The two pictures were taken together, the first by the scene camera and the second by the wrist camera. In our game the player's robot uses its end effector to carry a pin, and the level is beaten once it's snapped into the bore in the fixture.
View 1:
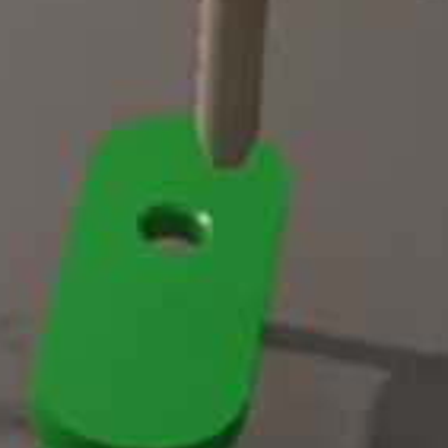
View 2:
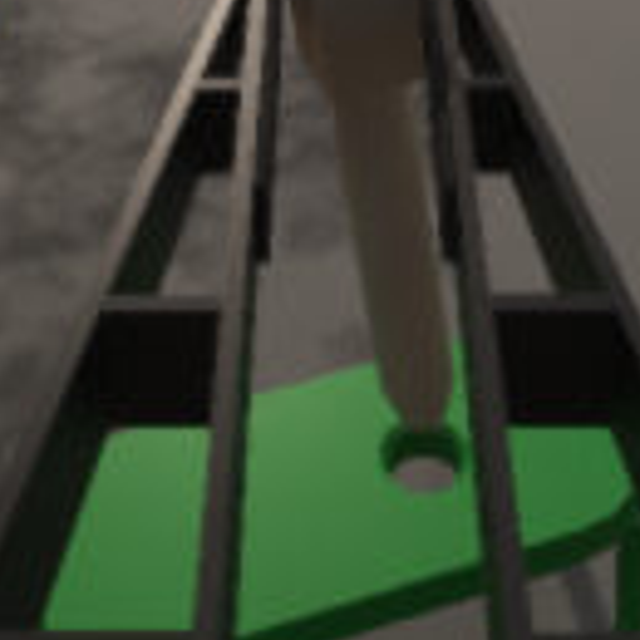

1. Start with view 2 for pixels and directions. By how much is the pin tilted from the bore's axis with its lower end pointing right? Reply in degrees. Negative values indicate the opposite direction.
6
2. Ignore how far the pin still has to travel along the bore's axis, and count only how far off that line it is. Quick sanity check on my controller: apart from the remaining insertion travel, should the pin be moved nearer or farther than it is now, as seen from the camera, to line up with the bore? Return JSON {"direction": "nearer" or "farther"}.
{"direction": "farther"}
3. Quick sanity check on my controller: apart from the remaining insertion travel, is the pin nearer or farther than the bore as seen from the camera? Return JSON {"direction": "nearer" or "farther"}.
{"direction": "nearer"}
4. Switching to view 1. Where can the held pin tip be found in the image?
(226, 156)
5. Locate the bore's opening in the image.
(174, 226)
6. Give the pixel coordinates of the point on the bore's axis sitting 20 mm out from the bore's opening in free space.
(184, 131)
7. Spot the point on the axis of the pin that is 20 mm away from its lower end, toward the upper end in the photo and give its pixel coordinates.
(231, 63)
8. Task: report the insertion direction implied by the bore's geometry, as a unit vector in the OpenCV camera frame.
[-0.03, 0.72, 0.70]
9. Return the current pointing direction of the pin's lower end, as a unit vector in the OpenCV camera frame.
[0.02, 0.65, 0.76]
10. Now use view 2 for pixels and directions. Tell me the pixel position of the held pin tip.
(422, 410)
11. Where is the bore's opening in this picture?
(423, 456)
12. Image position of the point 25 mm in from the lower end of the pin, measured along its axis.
(398, 267)
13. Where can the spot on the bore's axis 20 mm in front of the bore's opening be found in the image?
(420, 350)
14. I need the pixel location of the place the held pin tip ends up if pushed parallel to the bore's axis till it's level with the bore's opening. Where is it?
(425, 506)
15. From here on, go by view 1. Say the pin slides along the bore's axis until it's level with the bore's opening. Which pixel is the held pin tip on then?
(217, 242)
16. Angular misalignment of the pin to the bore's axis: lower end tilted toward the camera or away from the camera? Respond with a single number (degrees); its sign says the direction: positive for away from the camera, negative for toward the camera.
5
